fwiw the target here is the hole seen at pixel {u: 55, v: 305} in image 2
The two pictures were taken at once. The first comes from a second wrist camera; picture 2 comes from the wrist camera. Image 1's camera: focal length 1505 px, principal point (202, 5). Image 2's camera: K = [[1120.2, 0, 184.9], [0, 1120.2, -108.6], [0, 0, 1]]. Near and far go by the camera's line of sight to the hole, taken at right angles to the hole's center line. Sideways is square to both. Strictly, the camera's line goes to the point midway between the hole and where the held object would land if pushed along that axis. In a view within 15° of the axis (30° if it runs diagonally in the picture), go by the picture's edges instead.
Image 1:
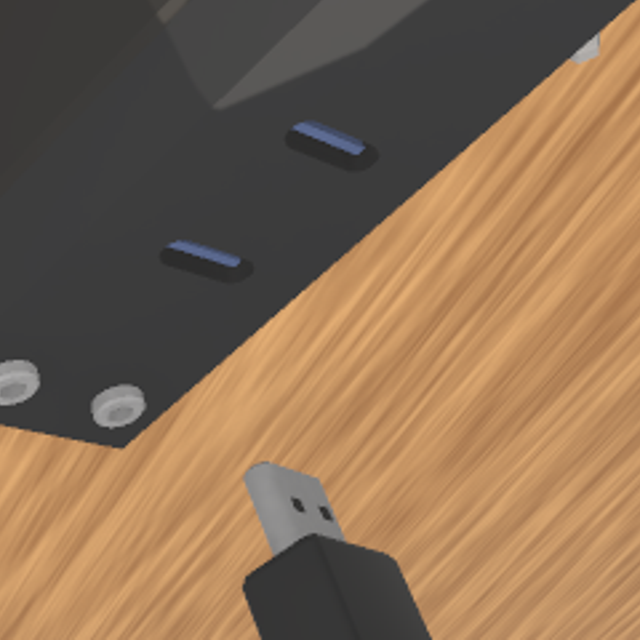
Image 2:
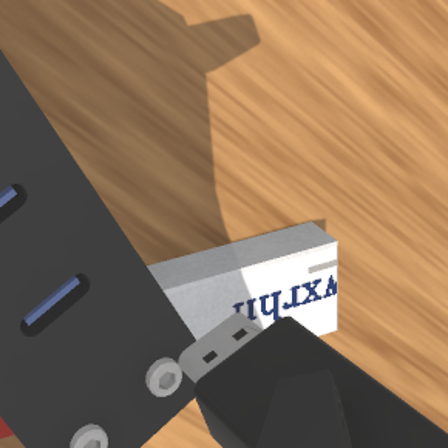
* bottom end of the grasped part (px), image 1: (281, 476)
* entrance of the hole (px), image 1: (207, 262)
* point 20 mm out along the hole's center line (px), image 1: (298, 520)
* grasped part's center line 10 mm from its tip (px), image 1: (335, 608)
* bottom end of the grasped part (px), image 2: (211, 340)
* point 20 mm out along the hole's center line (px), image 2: (136, 413)
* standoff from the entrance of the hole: 10.9 mm
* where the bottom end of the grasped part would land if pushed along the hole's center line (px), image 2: (164, 290)
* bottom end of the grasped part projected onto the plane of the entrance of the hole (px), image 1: (236, 350)
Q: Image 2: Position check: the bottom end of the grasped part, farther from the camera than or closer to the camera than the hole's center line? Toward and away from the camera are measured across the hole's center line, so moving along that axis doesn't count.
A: farther
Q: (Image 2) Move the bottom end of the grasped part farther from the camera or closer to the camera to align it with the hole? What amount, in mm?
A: closer, 8.3 mm
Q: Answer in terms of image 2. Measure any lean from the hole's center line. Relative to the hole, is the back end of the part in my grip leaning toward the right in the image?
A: Yes
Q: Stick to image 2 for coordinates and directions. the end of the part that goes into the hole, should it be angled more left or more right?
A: right
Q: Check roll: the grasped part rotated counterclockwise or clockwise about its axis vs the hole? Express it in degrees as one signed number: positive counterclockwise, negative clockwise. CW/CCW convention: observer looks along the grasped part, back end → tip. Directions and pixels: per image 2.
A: -9.6
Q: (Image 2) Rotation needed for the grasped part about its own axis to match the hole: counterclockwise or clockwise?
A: counterclockwise
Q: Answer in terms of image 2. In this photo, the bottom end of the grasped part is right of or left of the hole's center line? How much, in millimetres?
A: right, 9.4 mm
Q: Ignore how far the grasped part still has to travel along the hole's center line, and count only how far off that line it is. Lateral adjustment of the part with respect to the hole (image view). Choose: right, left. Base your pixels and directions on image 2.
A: Left
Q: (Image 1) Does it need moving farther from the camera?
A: No.
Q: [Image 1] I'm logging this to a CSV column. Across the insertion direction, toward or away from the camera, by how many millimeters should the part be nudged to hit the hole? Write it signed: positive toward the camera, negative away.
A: 12.5
